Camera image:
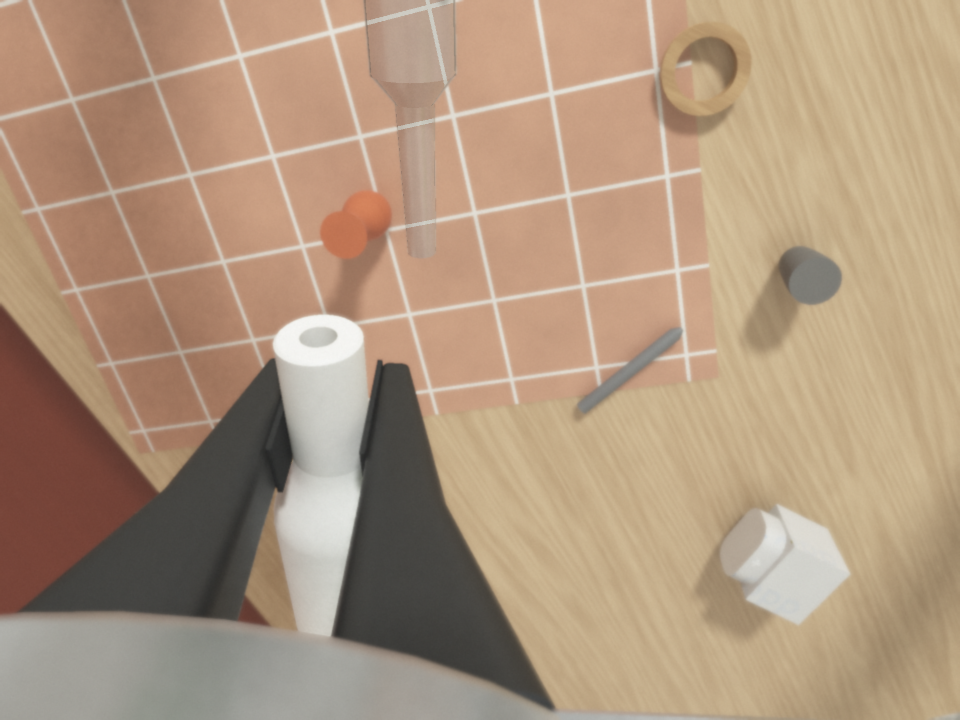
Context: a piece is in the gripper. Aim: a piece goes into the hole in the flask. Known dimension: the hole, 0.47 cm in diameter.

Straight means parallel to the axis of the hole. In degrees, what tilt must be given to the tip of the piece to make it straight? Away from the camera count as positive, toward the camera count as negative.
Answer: +2°

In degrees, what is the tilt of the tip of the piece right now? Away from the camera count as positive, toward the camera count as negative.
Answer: -2°

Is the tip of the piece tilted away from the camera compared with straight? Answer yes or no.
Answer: no

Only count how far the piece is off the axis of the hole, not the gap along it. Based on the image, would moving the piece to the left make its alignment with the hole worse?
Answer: No

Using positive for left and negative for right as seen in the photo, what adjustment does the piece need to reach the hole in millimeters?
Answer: +13.3 mm

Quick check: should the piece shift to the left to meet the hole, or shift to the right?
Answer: It should shift to the left.

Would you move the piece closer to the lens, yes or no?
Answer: Yes

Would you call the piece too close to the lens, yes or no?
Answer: No

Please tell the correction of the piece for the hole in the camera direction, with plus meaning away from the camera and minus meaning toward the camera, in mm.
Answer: -4.8 mm
